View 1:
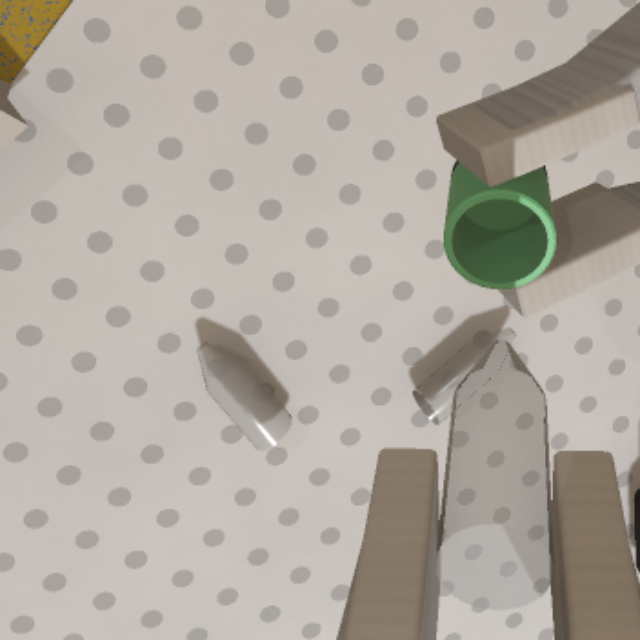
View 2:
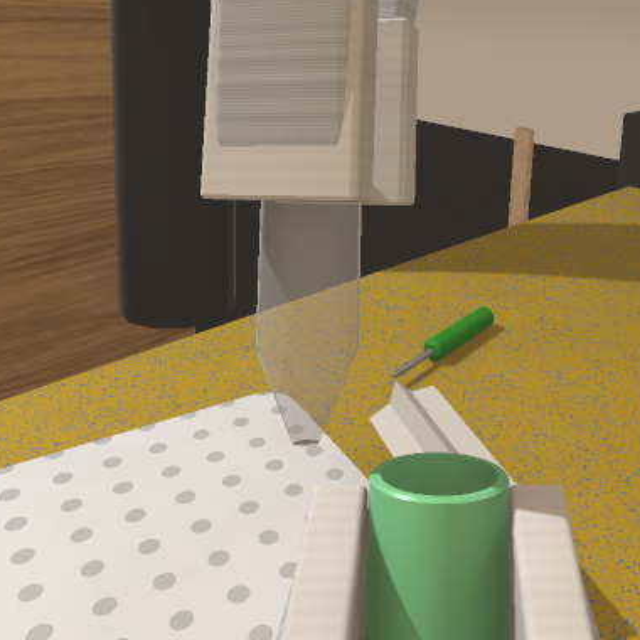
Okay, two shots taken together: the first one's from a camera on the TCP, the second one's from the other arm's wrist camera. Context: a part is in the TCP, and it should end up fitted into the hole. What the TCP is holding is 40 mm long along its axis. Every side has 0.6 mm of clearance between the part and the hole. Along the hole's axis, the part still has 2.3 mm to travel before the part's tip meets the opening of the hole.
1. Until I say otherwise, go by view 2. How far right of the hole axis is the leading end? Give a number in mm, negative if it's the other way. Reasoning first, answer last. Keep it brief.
Leading end at [305, 443], hole at [439, 473]
Gap along the axis ≈ 2.3 mm
Pushed straight in, it lands at [304, 460]
Its miss has a component of 134.9 px left
Scale that way ≈ 7.38 px/mm
Offset = 134.9 / 7.38 = 18.3 mm
=> -18.3
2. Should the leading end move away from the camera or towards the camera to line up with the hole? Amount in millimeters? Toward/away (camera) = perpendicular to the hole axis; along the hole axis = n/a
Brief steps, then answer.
View 2: leading end at [305, 443], hole at [439, 473]
View 1: leading end at [501, 348], hole at [499, 242]
Let g be the gap along the axis, d the offset away from view 2's camera, and s the offset to the right in view 2
s ≈ -18.3 mm
In view 2 it looks 3.4 mm out along the axis: 0.95 g + 0.32 d + 0.03 s = 3.4
In view 1 it looks 0.1 mm across the axis (right is positive): -0.96 d - 0.29 s = 0.1
Solving: g = 2.3 mm, d = 5.4 mm
=> Towards, 5.4 mm
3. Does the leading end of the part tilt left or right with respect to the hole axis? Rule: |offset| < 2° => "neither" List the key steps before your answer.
Leading end at [305, 443]
30 mm back along its center line: [311, 226]
If it were straight, that would be at [314, 226]
The difference has a component of 3.7 px left
At about 6.98 px/mm, that's 3.7 / 6.98 = 0.5 mm
Its rear end leans asin(0.5 / 30) = 1° that way, so its leading end points right
=> neither
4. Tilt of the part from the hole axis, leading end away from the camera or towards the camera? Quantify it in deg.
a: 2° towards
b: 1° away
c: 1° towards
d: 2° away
a
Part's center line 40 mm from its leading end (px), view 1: [494, 567]
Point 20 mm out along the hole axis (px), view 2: [442, 320]
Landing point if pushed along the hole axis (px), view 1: [501, 340]
